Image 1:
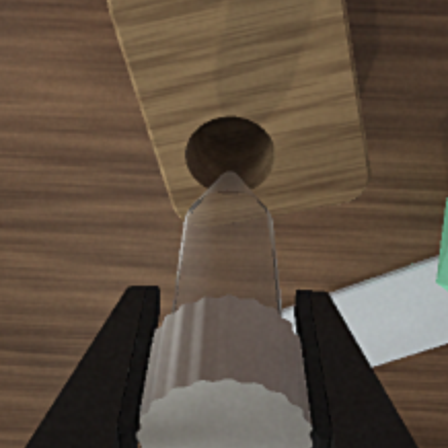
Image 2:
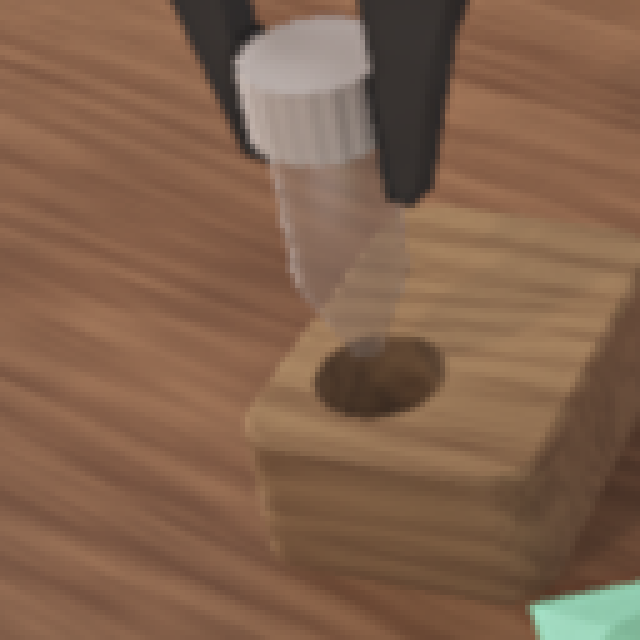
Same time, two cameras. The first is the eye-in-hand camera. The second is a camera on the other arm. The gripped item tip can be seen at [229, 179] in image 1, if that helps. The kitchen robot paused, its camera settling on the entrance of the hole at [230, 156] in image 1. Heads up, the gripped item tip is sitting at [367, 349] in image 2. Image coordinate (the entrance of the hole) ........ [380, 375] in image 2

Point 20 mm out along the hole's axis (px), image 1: [229, 216]
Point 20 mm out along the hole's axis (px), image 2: [361, 267]
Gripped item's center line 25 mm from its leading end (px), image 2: [341, 210]
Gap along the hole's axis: 0.61 cm
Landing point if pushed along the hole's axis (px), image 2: [372, 381]
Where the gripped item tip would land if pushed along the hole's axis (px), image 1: [229, 163]

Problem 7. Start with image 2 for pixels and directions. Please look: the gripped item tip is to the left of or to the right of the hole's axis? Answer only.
Left

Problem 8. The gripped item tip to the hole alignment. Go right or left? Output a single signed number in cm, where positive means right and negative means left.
0.13

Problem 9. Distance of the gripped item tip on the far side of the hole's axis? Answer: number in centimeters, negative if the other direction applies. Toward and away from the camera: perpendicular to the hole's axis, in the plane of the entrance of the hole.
-0.12

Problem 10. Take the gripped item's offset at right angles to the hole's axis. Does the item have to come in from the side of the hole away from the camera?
No

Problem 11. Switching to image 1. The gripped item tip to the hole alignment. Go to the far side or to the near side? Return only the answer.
Near side
